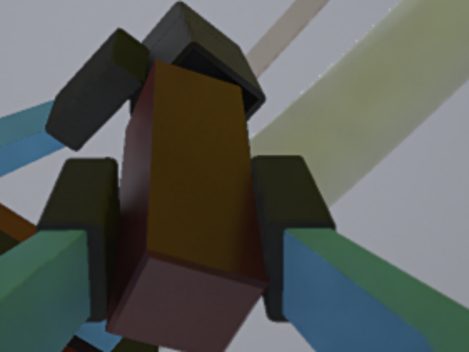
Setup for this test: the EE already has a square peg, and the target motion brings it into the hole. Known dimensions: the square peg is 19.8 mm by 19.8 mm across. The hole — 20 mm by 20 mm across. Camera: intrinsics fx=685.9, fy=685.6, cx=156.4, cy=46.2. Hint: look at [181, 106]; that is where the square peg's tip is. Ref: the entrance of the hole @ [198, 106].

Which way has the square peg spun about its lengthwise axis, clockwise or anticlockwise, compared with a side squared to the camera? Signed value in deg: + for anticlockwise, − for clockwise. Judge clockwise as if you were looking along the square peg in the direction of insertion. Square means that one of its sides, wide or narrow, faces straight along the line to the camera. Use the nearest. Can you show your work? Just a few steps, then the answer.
Across its leading end, its midline runs from [143, 94] to [219, 118]
Square to the camera, that would run from [141, 106] to [222, 105]
So it's rolled about 22° clockwise
Final answer: -22

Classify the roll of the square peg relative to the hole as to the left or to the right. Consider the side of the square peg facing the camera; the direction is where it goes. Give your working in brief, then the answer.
Across its leading end, its midline runs from [143, 94] to [219, 118]
Matched to the hole, that would run from [150, 84] to [212, 127]
So it's rolled about 20° to the left
Final answer: Left

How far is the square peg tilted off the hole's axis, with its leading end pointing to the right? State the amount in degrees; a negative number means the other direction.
+7

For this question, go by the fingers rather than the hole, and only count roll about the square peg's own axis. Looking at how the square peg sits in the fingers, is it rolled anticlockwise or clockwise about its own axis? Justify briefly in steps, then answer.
Across its leading end, its midline runs from [143, 94] to [219, 118]
Square in the fingers, that would run from [141, 106] to [222, 105]
So it's rolled about 22° clockwise
Final answer: Clockwise

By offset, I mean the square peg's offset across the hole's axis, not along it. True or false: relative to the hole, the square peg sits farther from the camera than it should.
False

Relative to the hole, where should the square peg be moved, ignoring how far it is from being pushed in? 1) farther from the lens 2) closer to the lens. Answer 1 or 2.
1

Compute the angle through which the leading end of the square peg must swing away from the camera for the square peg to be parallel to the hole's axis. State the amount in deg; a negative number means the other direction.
+9

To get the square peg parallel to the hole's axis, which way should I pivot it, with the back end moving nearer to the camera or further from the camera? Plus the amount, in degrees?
9 deg nearer

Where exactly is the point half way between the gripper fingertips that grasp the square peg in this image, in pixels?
[184, 198]

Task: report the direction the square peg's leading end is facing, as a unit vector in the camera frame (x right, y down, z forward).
[0.02, -0.50, 0.87]

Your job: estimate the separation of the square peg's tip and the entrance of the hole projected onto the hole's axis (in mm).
2.3

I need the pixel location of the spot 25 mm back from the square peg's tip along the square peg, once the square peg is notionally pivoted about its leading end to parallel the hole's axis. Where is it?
[194, 161]

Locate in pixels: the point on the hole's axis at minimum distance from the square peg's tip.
[199, 110]

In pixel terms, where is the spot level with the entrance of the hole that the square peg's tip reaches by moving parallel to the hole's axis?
[180, 102]
